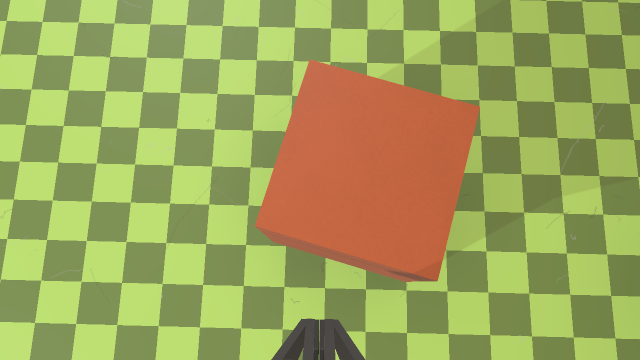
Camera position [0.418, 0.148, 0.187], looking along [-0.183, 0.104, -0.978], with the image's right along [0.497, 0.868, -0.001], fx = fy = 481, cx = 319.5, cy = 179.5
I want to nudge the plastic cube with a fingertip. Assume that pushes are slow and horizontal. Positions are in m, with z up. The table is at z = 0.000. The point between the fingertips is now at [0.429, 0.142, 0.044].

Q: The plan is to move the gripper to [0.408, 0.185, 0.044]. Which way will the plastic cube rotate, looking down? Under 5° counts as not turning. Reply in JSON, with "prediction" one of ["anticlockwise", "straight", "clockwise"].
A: {"prediction": "anticlockwise"}

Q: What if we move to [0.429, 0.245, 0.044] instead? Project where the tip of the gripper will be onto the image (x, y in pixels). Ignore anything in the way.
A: [608, 153]

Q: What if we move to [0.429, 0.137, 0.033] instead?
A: [306, 331]

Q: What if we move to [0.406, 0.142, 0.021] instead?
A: [287, 260]

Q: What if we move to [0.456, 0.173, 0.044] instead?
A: [461, 357]

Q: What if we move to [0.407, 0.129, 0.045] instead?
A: [243, 281]

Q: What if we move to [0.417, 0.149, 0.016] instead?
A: [319, 279]

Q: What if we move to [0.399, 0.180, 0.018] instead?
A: [369, 192]
